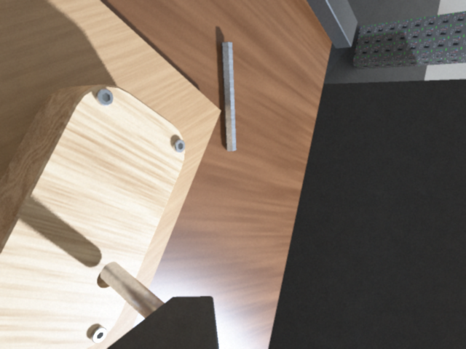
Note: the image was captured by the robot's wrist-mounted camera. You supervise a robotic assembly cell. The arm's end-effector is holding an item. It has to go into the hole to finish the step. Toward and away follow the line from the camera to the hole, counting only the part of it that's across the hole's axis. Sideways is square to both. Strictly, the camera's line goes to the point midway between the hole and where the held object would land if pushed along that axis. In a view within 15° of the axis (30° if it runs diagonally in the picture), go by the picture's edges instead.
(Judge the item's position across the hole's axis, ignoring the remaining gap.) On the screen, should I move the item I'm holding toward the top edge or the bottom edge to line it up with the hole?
bottom

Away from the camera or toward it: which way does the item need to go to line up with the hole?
away

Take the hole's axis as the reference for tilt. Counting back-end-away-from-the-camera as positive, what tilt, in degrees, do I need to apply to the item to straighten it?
-11 degrees

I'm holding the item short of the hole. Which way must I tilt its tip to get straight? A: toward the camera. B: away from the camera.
B

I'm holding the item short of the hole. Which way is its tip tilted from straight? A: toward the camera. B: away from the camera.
A

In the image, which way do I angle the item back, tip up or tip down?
Tip down
